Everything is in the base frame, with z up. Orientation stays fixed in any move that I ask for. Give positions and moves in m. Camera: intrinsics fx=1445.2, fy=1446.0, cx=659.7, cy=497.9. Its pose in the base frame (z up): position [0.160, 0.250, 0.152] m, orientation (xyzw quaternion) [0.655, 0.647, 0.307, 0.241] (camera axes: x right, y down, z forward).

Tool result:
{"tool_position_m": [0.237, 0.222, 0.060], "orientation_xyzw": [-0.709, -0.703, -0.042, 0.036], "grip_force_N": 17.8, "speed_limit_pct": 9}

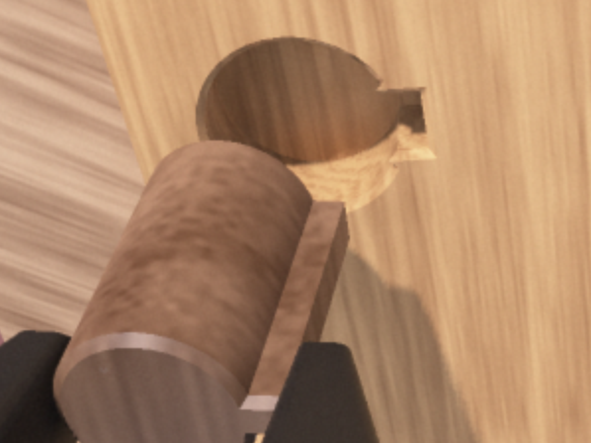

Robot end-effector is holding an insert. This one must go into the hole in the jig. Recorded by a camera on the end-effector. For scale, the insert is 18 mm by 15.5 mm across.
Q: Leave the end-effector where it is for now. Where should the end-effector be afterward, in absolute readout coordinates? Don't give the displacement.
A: [0.237, 0.222, 0.060]
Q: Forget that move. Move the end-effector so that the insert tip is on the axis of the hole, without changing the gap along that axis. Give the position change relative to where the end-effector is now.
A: [-0.004, 0.006, 0.000]
